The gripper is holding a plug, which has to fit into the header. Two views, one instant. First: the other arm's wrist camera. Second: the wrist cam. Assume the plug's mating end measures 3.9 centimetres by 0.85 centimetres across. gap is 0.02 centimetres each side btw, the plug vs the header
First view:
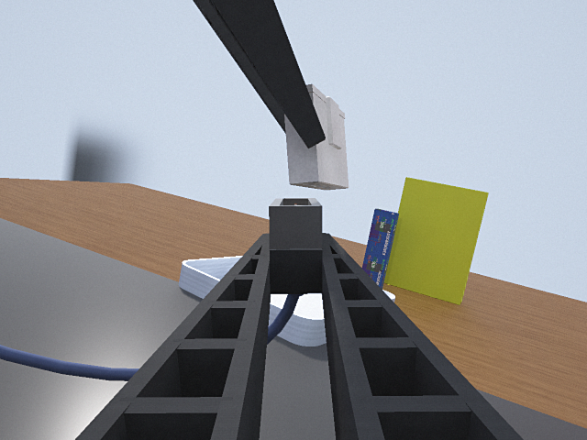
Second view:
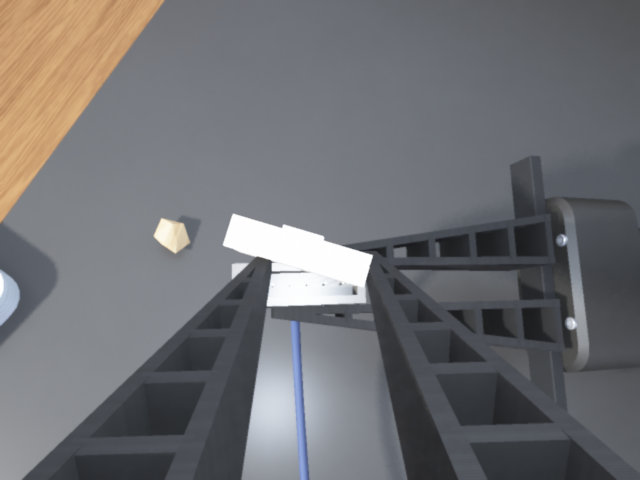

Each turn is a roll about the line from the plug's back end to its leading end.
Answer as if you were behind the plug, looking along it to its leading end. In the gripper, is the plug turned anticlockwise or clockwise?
clockwise
